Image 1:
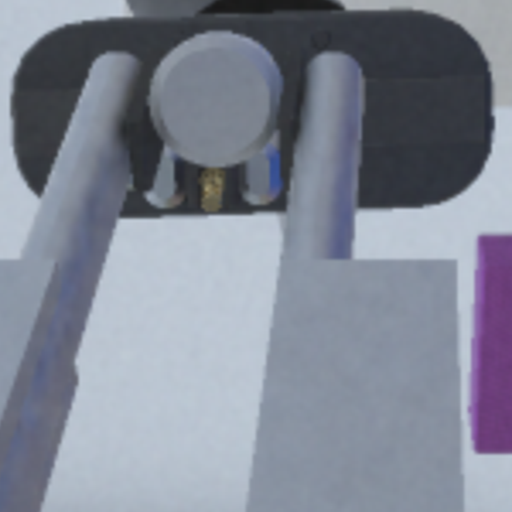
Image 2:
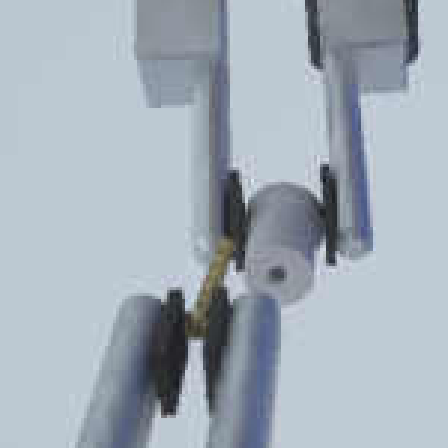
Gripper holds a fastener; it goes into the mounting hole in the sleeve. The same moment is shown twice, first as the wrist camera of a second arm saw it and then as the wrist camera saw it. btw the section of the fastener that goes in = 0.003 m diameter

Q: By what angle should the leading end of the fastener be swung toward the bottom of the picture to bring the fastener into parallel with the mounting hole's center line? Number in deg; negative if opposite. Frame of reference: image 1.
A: 0
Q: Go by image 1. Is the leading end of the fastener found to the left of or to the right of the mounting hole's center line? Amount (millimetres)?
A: left, 5 mm
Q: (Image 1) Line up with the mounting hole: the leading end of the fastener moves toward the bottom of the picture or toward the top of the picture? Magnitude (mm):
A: up, 21 mm
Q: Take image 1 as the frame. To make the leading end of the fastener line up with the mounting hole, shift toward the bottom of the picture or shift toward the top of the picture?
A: up
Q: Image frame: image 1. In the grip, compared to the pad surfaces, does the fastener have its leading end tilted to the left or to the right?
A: right
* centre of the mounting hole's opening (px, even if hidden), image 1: (231, 82)
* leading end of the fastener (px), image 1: (211, 203)
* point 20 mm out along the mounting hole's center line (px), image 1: (242, 69)
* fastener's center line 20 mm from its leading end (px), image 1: (213, 182)
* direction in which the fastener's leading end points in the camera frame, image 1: [0.13, 0.11, -0.98]
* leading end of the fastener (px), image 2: (225, 245)
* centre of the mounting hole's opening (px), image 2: (278, 276)
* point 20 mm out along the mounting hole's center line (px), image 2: (272, 337)
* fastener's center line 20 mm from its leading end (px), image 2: (202, 314)
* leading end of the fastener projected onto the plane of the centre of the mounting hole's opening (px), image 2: (238, 176)
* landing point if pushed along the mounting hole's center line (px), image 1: (195, 236)
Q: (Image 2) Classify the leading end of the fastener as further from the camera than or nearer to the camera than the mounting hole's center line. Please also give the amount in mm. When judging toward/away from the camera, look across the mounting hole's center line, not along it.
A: nearer, 20 mm
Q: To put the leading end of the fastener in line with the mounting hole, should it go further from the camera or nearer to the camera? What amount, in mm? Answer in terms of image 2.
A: further, 20 mm
